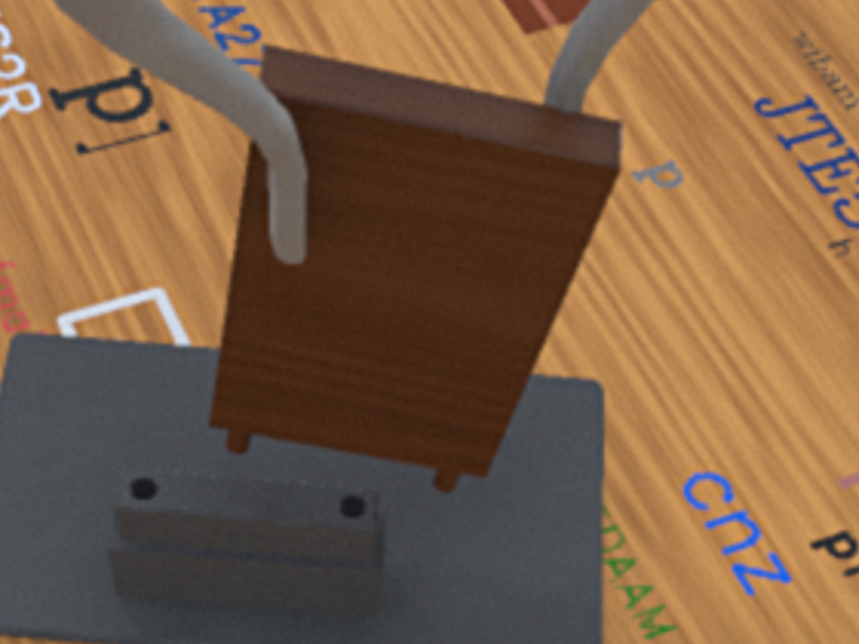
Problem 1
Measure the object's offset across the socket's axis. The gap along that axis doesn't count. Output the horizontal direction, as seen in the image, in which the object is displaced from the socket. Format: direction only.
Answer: right

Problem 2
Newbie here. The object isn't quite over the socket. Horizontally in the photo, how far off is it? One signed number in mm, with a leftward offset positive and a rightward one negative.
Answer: -16 mm

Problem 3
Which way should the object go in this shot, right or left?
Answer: It should go left.

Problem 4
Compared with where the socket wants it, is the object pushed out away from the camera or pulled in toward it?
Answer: Pushed out

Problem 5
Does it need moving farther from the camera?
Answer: No.

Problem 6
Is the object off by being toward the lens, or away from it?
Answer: Away from the lens, 4 mm.

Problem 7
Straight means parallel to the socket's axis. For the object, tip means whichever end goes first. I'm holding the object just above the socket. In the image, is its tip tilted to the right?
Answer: No

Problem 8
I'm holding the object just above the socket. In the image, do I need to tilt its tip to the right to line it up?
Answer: Yes

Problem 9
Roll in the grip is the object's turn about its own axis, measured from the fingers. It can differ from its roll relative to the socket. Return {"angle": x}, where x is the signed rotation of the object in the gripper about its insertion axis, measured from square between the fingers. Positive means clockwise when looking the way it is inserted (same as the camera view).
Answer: {"angle": 24}

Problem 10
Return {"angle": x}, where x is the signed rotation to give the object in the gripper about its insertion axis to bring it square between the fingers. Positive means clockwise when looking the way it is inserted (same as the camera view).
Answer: {"angle": -24}

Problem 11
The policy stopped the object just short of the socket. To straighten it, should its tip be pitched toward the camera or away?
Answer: Its tip should be pitched toward the camera.
